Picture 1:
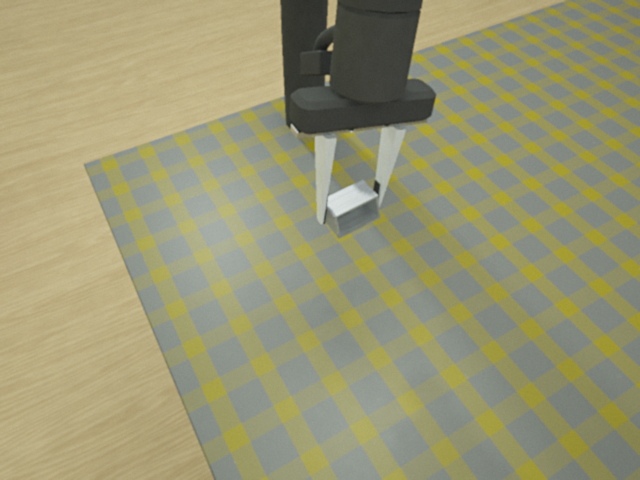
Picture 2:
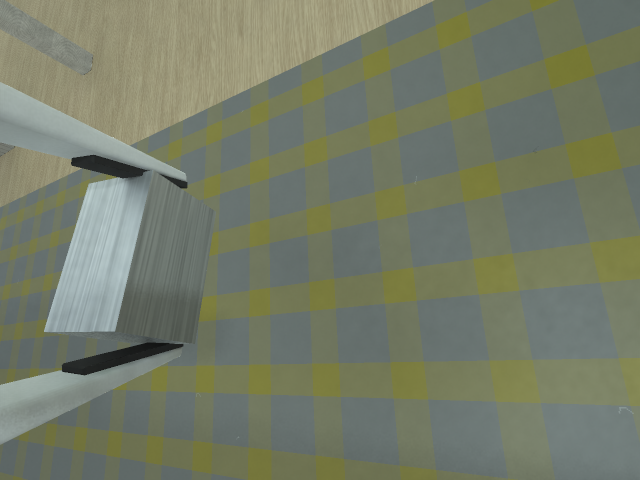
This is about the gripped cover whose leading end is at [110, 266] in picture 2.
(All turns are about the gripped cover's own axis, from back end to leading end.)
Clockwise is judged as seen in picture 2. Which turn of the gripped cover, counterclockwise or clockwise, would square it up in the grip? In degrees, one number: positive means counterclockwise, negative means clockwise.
16.8
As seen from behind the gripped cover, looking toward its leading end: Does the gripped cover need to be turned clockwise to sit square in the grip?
No
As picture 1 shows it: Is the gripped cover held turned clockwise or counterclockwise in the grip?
Counterclockwise
